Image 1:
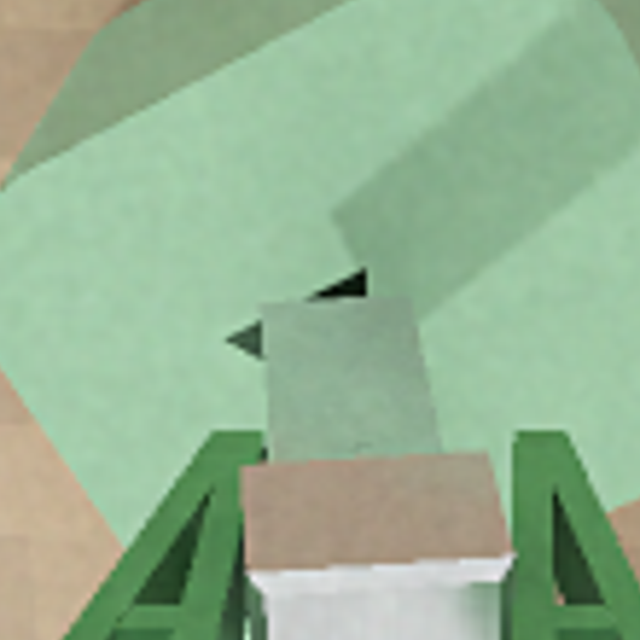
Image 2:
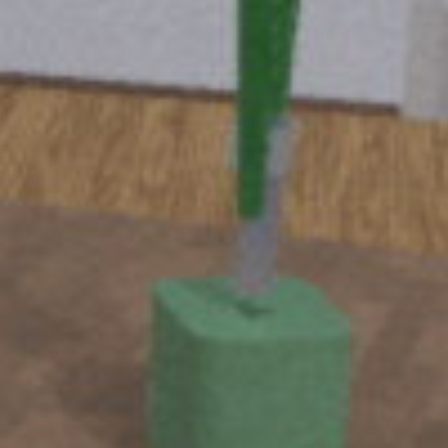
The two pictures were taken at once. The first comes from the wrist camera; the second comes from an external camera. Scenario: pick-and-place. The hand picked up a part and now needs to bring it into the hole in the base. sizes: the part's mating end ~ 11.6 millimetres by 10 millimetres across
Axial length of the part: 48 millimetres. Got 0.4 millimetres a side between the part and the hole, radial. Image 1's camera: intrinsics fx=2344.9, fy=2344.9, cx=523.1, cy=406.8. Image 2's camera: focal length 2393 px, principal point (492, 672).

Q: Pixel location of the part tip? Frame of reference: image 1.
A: (336, 337)
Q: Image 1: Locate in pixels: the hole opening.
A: (318, 342)
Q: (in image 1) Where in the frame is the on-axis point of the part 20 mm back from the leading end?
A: (353, 460)
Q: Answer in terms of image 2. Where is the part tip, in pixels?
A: (247, 292)
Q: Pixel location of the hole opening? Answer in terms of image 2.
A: (254, 311)
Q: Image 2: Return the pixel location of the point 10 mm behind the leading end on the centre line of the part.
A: (251, 256)
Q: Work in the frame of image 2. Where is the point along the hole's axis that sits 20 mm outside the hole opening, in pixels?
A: (258, 241)
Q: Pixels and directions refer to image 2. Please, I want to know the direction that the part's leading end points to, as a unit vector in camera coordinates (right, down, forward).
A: [-0.14, 0.94, 0.31]
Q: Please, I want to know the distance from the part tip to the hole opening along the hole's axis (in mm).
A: 4.8
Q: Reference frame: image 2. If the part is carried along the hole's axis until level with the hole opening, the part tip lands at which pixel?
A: (247, 308)
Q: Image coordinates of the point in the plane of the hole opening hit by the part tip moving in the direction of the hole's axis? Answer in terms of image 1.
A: (341, 313)
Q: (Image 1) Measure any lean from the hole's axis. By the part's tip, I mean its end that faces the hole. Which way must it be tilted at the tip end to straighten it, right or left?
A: right
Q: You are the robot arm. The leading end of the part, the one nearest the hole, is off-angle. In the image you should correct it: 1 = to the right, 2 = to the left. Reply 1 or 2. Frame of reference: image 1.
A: 1
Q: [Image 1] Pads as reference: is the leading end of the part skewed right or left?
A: left
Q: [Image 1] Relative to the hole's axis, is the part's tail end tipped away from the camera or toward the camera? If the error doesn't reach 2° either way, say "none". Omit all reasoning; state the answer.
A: none
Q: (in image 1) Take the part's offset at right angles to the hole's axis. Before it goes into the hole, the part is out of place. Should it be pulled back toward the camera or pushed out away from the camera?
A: Pushed out
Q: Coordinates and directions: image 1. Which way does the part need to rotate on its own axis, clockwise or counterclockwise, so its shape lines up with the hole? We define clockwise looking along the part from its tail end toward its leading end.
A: counterclockwise
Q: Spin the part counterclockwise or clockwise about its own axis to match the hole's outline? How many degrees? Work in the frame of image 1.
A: 28° counterclockwise
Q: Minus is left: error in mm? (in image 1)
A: 1.3 mm
